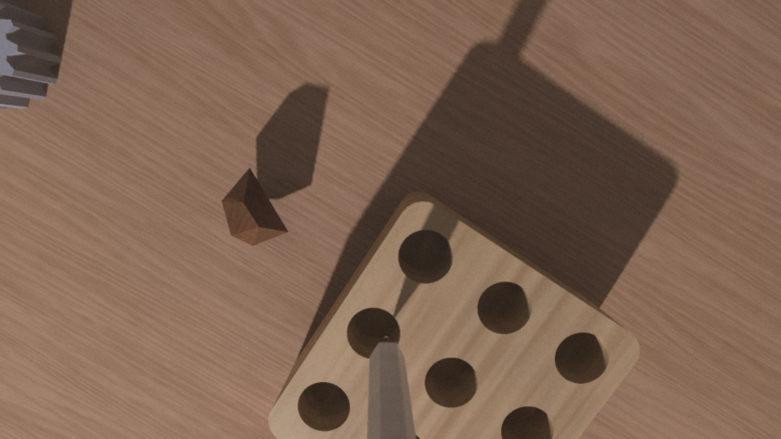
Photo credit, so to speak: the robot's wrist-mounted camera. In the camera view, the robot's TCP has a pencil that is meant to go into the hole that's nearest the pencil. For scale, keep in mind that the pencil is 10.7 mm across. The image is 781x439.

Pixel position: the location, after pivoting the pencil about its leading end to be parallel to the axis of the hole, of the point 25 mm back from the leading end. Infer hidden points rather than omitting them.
[383, 369]
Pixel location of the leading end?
[386, 337]
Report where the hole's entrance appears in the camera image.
[373, 333]
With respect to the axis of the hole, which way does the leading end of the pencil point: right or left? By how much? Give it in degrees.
3° left
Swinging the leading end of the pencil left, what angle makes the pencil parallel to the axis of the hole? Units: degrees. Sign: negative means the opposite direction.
-3
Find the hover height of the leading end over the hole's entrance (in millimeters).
4
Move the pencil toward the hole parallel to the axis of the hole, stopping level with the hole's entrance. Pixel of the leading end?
[386, 333]
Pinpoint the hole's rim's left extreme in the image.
[346, 330]
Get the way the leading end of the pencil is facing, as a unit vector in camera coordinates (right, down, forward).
[-0.03, -0.12, 0.99]
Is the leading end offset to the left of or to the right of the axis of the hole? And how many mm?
4 mm right
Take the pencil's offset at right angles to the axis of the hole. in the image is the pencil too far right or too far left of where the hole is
too far right
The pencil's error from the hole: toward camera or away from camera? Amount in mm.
Toward camera, 1 mm.
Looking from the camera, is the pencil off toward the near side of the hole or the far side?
Near side
